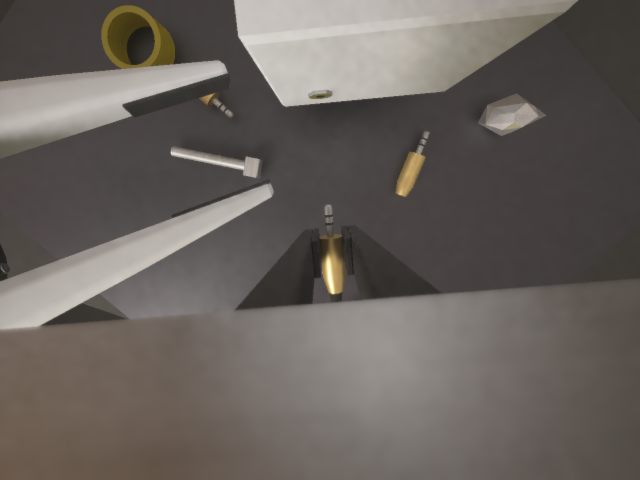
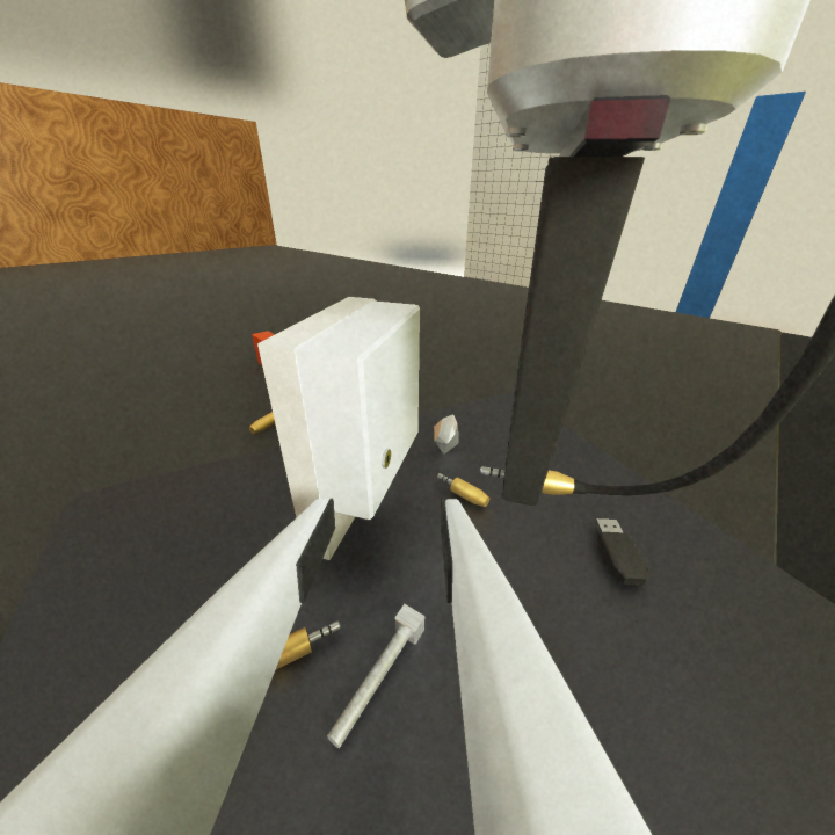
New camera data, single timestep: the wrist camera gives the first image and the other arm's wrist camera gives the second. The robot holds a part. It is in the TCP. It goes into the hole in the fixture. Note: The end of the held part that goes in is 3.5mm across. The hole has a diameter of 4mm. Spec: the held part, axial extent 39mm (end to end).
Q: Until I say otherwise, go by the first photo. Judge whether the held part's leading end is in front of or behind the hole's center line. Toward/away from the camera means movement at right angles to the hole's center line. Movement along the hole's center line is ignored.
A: in front

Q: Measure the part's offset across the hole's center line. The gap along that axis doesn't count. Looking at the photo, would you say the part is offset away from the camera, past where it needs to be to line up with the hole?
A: No
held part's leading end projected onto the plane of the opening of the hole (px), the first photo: [319, 94]
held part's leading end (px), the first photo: [327, 204]
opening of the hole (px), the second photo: [387, 458]
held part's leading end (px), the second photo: [480, 469]
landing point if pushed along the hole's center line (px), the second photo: [387, 452]
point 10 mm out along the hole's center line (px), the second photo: [407, 462]
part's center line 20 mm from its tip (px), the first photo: [331, 249]
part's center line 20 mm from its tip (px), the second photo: [526, 478]
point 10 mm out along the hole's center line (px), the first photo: [322, 121]
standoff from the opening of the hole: 0.0446 m
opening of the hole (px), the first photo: [320, 96]

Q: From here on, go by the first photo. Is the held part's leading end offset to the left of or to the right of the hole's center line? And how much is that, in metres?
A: left, 0.0003 m

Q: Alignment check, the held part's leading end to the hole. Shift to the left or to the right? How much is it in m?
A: right, 0.0003 m
